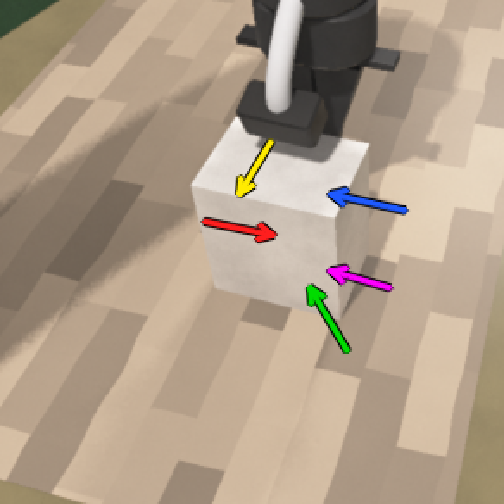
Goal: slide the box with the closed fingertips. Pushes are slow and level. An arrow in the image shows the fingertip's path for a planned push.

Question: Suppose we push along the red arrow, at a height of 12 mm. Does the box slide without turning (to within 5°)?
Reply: No.
